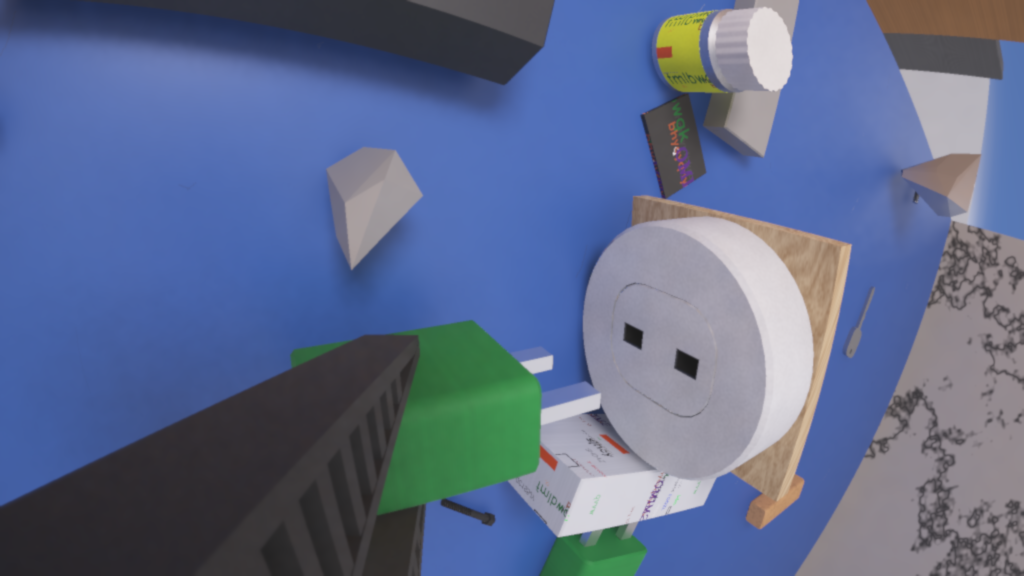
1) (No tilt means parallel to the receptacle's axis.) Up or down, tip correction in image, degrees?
Up 2°
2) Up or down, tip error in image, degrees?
Down 2°
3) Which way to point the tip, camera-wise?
Away from the camera.
